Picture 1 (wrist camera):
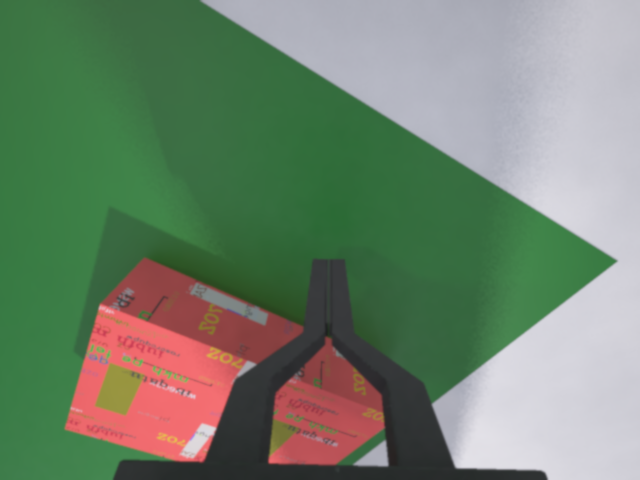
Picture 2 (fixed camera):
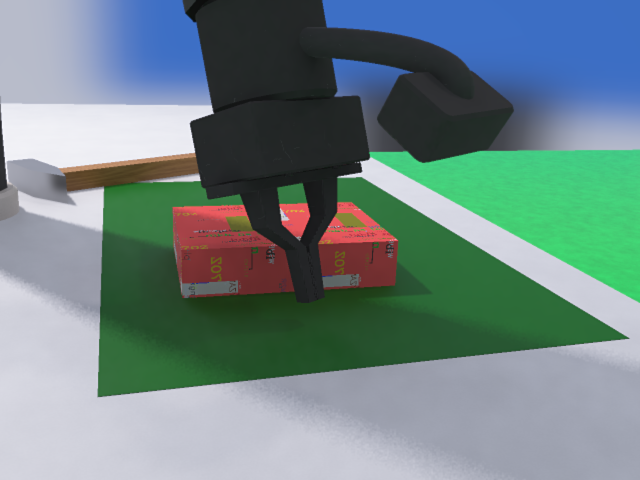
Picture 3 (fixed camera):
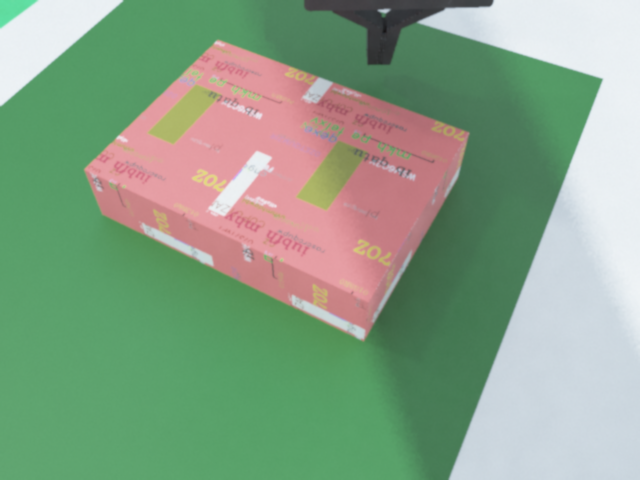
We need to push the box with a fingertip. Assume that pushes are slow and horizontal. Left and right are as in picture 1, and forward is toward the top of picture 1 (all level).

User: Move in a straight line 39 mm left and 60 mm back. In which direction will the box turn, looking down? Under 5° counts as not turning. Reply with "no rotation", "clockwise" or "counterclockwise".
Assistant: no rotation
